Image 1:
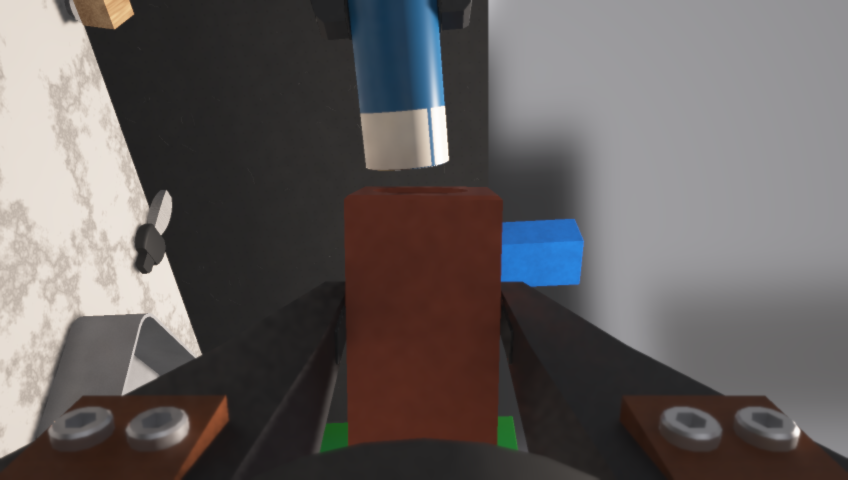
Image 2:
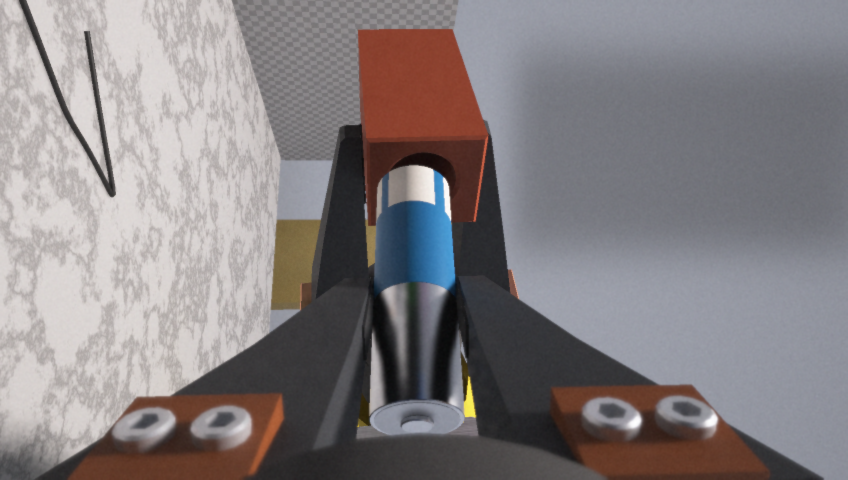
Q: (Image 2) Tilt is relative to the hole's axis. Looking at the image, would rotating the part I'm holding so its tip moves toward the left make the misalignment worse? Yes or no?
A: No

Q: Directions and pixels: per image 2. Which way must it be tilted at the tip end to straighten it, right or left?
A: left

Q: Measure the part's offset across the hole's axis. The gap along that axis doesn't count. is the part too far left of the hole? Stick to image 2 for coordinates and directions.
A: yes

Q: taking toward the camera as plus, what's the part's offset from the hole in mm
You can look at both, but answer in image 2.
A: +3.2 mm

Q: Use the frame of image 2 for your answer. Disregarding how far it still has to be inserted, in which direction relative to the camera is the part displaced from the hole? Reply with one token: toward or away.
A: toward

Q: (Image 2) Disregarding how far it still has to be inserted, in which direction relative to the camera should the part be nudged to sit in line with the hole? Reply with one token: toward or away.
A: away

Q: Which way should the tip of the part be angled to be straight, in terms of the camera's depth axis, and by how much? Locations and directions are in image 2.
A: Away from the camera, 6°
